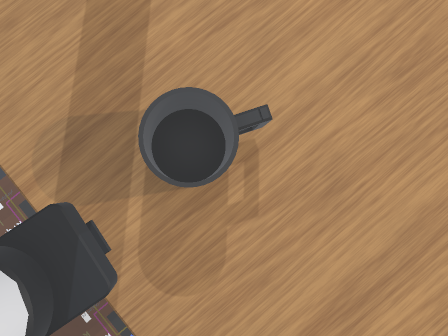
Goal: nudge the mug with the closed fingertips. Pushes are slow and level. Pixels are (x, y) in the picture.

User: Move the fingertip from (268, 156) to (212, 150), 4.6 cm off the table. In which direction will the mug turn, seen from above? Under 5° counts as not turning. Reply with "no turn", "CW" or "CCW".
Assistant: CW
